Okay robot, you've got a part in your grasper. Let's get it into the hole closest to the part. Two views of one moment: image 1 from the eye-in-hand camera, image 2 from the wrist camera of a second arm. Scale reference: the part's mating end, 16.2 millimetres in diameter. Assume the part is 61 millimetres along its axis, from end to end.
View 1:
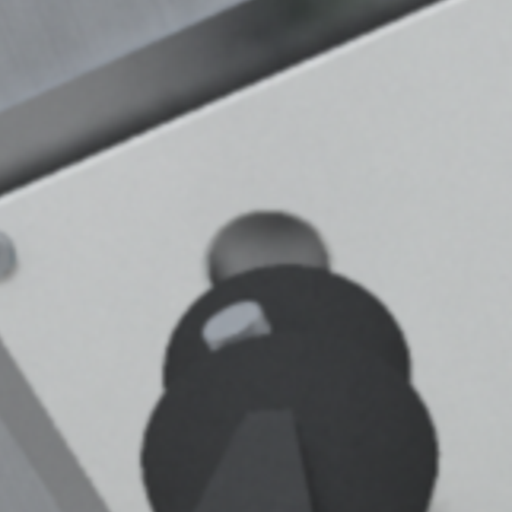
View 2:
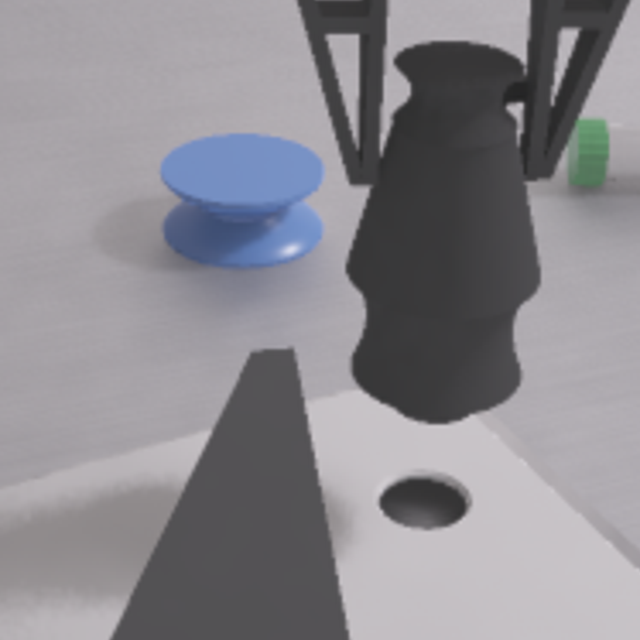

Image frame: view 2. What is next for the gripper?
Move the part 0.001 m left and 0.002 m to the far side. Then guide it straight in.
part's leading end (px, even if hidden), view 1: (287, 352)
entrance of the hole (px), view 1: (268, 271)
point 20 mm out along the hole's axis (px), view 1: (269, 341)
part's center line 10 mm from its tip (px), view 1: (288, 393)
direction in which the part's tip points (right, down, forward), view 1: [-0.06, -0.53, 0.85]
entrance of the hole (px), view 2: (423, 498)
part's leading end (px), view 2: (433, 399)
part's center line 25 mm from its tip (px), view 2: (443, 273)
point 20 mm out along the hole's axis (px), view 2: (429, 409)
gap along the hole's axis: 0.024 m
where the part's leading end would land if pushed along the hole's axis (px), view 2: (425, 505)
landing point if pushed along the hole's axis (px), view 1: (284, 270)
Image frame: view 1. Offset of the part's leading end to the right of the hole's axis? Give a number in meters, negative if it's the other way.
0.002
